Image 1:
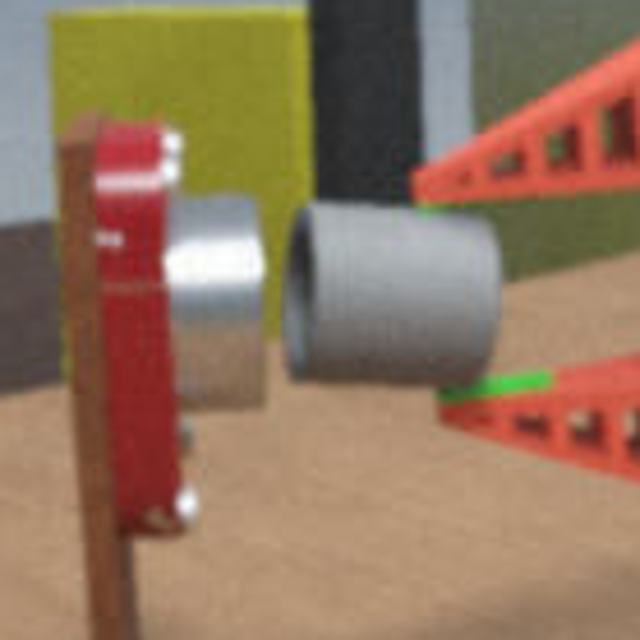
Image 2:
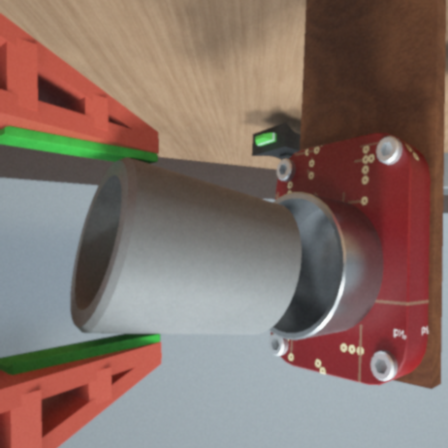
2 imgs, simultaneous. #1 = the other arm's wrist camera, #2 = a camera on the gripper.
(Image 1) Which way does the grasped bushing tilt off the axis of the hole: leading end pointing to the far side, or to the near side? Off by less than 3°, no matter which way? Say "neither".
Near side
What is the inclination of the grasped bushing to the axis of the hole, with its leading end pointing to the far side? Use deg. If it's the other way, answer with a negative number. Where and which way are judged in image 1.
-7
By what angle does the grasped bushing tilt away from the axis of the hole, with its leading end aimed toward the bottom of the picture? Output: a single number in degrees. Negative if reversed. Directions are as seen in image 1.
-6
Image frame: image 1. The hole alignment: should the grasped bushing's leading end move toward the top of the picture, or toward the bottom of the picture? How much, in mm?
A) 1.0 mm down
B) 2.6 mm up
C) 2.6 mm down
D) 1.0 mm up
A
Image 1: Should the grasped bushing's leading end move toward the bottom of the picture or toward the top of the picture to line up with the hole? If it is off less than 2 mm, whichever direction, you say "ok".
ok
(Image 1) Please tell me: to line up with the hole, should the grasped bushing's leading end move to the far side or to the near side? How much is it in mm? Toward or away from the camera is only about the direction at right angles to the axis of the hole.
1.8 mm to the near side
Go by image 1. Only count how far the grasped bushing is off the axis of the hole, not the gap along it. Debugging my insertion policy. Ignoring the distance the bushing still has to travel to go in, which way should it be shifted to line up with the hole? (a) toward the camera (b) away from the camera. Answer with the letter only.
a
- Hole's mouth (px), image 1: [259, 302]
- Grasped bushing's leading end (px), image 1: [298, 294]
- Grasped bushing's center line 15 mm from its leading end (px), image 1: [391, 298]
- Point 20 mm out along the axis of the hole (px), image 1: [388, 295]
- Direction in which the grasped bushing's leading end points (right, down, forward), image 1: [-0.97, -0.08, -0.23]
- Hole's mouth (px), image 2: [289, 264]
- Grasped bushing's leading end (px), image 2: [260, 266]
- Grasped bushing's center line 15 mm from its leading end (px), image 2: [188, 255]
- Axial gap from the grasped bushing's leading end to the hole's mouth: 6.2 mm
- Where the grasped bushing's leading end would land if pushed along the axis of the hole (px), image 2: [283, 267]
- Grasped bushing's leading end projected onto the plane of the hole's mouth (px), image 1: [259, 296]
